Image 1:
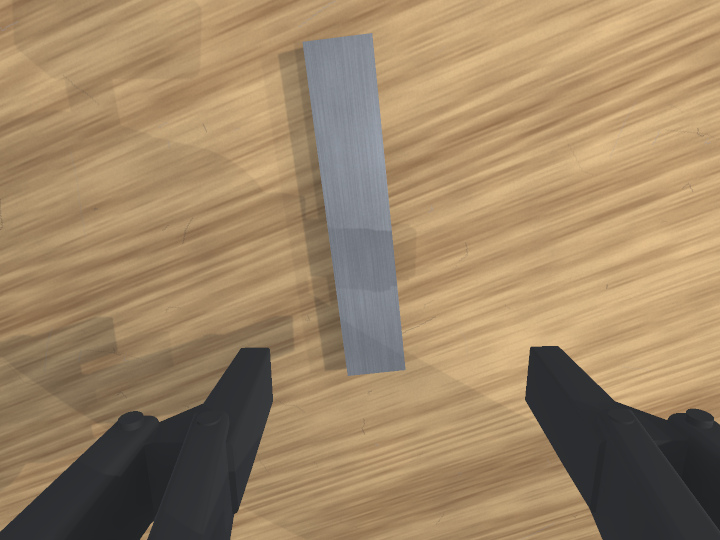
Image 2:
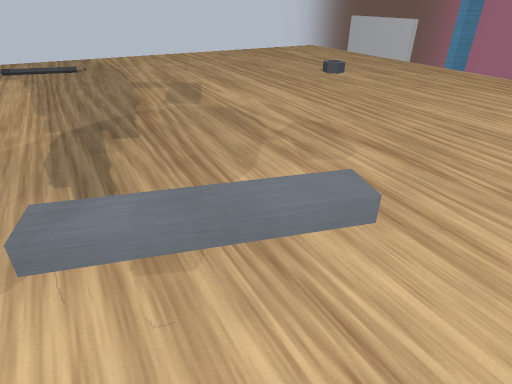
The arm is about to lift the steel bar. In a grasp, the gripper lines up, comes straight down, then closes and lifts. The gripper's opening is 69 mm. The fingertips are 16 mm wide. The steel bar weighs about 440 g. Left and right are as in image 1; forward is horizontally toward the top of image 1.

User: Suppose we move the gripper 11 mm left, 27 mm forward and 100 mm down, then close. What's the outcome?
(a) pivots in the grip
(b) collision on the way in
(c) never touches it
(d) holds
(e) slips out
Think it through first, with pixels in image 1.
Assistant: Open fingertips: [280, 211] and [436, 210]
Their height above the table: 4 mm
Way in: clear.
The fingers overlap it by 11 mm from their tips.
Width at the pads: 28 mm
Once gripped, the pads press on it about 5° from head-on.
Weight: about 440 g
Center of mass: [358, 217], 3 mm horizontally from the middle of where it's gripped
The pads can hold that.
Answer: d
